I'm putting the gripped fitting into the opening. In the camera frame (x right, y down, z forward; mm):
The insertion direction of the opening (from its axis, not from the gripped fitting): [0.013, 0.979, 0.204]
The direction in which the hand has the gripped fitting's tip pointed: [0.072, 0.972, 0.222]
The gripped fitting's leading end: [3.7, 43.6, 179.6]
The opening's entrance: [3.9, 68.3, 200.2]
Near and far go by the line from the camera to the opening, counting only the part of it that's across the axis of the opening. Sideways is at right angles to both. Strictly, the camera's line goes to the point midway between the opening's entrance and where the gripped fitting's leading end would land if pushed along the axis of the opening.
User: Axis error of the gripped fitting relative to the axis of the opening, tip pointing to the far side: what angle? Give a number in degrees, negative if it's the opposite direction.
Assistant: 1

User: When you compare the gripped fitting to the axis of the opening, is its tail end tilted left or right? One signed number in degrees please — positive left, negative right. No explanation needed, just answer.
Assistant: 3

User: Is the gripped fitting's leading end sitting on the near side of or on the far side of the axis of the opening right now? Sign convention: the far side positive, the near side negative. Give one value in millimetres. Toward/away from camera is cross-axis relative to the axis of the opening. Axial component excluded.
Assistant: -15
